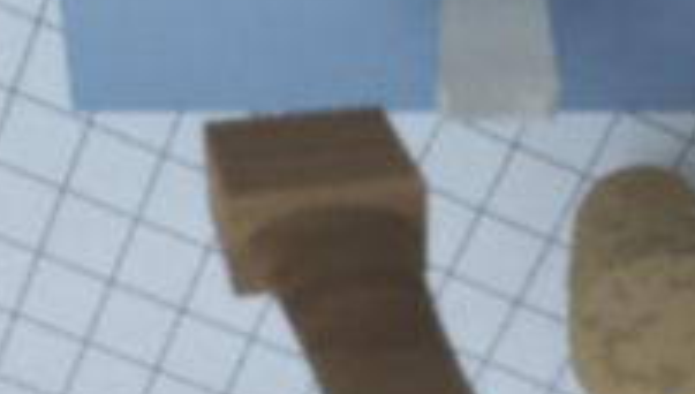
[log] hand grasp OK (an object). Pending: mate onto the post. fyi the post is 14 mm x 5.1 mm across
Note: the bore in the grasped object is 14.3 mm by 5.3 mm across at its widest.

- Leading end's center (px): (295, 158)
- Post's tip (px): (497, 106)
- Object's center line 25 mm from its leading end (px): (337, 255)
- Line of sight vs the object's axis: 24°
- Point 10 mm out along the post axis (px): (499, 137)
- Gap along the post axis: 14 mm
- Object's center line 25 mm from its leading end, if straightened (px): (270, 256)
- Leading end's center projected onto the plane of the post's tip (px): (306, 113)

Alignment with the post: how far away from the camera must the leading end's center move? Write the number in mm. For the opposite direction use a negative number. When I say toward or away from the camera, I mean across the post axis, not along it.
-4

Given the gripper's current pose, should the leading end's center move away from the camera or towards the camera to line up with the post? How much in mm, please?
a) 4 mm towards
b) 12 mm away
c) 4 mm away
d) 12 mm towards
a

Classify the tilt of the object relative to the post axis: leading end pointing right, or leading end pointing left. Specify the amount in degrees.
15° left
